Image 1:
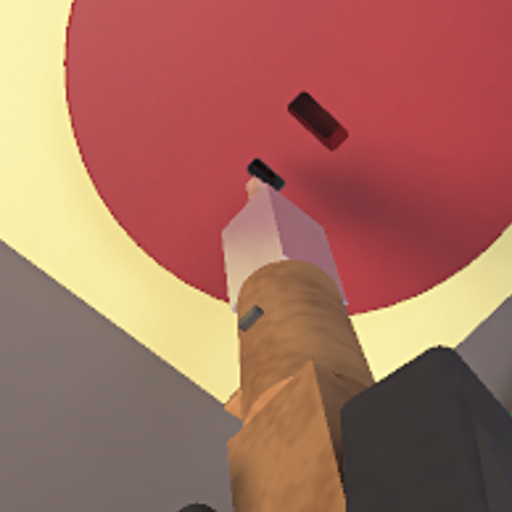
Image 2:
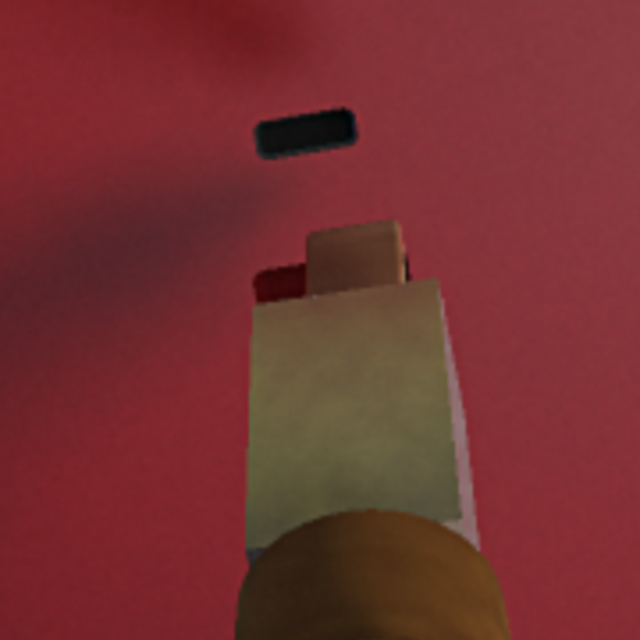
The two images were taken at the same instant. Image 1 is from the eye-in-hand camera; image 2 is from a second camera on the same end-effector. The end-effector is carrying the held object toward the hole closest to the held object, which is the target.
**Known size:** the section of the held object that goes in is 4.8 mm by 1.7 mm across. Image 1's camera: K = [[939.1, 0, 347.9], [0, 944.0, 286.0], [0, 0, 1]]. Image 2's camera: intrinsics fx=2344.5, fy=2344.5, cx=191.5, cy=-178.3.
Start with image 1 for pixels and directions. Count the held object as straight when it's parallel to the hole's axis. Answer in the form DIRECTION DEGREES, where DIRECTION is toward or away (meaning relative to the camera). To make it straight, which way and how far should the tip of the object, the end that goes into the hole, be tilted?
away 5
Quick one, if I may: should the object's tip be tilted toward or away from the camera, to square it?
Away
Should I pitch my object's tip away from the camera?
Yes.
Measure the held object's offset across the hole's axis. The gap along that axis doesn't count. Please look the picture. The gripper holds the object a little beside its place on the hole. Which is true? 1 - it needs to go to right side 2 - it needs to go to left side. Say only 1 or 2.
1
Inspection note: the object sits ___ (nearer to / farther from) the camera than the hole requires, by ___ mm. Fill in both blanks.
Nearer to, 1.4 mm
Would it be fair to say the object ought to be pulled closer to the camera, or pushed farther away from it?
pushed
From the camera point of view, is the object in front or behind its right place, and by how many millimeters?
In front, 1.4 mm
